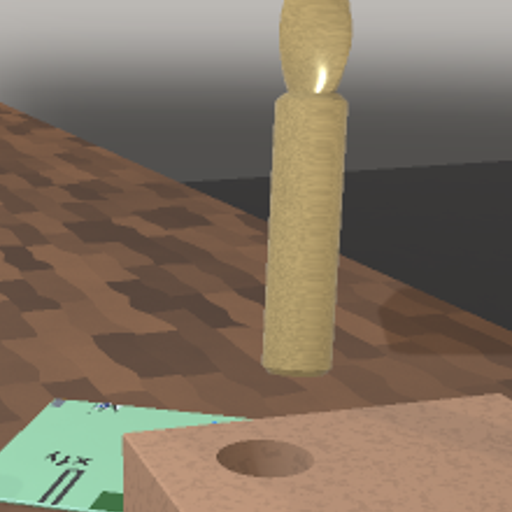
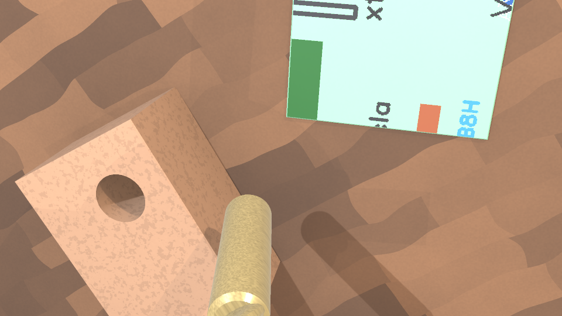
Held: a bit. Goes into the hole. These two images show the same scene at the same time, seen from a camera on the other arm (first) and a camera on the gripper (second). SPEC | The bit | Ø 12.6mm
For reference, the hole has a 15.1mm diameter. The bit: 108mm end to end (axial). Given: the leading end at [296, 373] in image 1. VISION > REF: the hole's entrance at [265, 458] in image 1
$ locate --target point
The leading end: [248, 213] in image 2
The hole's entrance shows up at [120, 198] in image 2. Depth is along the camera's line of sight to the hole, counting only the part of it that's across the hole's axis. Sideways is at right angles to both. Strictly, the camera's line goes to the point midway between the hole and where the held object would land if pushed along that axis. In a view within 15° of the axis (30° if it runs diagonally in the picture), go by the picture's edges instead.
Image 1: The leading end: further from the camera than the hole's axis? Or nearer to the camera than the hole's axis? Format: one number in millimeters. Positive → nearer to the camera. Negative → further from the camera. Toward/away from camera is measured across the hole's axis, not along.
-37.7

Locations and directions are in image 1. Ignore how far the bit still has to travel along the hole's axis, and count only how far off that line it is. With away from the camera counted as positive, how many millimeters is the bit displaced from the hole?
37.7 mm

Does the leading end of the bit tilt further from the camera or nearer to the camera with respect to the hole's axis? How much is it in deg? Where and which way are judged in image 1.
12° nearer

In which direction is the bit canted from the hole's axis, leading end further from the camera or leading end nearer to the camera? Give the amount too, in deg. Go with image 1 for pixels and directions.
12° nearer

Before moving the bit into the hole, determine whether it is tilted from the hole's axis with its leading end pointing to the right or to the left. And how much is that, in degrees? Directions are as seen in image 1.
0°
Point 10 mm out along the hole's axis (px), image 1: [268, 397]
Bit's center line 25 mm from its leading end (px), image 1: [304, 233]
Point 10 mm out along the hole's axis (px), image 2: [104, 214]
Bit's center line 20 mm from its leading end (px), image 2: [245, 250]
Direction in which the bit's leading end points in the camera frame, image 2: [-0.01, -0.36, 0.93]
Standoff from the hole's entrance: 1.2 mm
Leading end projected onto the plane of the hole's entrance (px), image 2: [249, 211]
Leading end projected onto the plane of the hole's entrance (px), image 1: [296, 379]

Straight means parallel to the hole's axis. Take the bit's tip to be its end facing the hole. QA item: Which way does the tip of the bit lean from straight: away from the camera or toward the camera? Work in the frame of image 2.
The tip leans 8° away from the camera.
